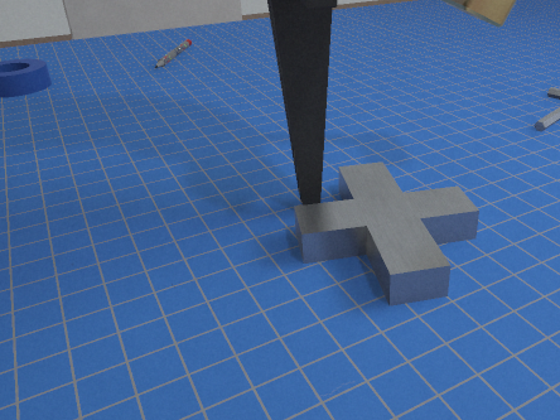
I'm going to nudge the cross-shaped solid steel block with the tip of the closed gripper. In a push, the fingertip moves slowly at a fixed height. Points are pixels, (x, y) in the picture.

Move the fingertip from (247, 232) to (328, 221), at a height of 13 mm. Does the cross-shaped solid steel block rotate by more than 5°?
No
